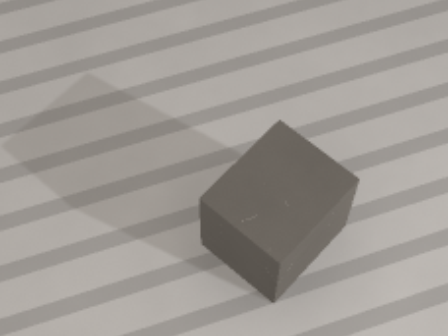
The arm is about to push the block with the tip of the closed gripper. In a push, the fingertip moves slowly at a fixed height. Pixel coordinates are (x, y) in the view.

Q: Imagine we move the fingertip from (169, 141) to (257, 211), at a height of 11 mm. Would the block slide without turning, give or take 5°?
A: Yes.
